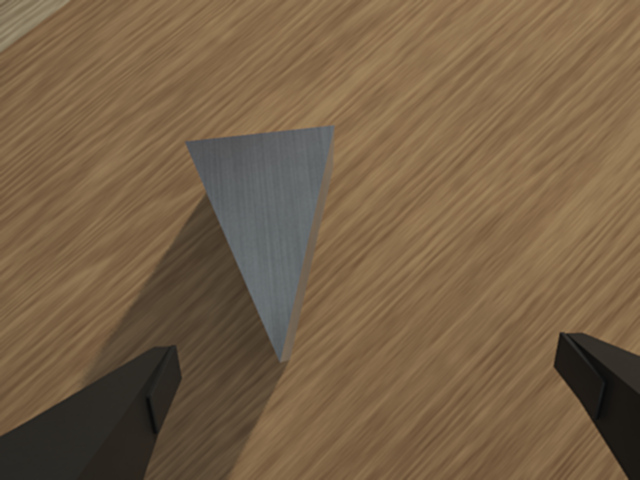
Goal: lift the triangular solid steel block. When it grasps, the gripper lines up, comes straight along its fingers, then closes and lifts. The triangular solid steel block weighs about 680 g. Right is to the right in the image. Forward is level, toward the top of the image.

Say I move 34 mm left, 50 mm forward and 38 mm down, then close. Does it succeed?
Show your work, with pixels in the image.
Open fingertips: (127, 212) and (391, 202)
Their height above the table: 35 mm
Way in: clear.
The fingers overlap it by 11 mm from their tips.
Width at the pads: 38 mm
Once gripped, the pads press on it about 20° from head-on.
Weight: about 680 g
Center of mass: (272, 220)
The pads can hold that.
Answer: Yes.

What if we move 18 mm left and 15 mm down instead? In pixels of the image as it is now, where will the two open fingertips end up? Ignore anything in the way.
(130, 359) and (464, 348)

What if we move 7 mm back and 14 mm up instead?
(157, 395) and (590, 381)

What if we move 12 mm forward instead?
(182, 312) and (550, 299)
